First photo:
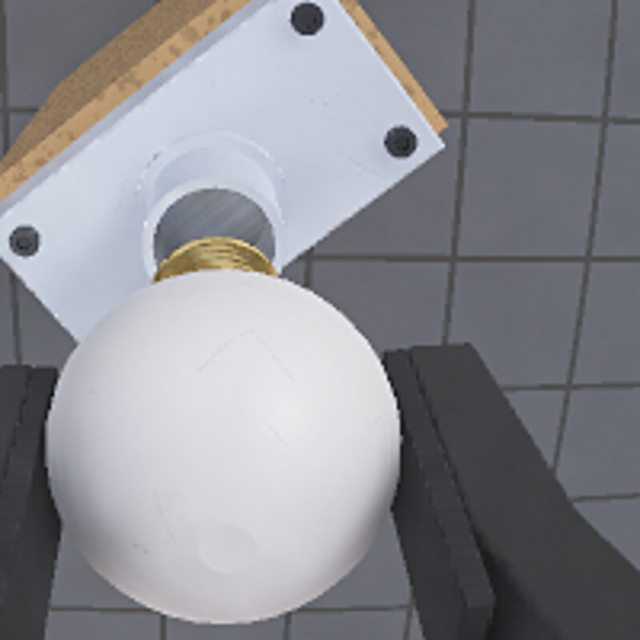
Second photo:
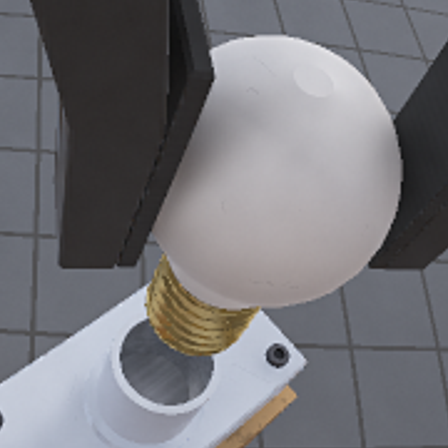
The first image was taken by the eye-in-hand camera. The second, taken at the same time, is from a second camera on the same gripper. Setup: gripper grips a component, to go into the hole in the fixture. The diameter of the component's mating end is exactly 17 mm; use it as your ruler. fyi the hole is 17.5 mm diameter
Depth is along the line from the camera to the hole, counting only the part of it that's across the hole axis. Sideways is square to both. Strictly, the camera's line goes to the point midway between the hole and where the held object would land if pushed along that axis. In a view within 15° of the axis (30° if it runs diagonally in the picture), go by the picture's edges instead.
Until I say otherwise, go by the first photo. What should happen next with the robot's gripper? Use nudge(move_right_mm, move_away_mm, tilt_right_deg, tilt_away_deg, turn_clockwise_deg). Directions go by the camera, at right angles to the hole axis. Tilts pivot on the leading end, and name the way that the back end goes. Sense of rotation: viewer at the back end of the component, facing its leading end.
nudge(0.0, 0.1, 0, 0, 0)
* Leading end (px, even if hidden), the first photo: (216, 297)
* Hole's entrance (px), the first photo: (214, 247)
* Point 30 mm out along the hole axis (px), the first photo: (218, 332)
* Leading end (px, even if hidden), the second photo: (195, 310)
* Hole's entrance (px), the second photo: (167, 359)
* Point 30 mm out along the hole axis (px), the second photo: (213, 278)
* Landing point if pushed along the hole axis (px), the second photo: (167, 359)
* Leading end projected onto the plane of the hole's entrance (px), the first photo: (214, 246)
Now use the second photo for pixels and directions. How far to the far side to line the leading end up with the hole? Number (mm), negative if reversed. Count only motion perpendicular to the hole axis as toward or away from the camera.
-0.1
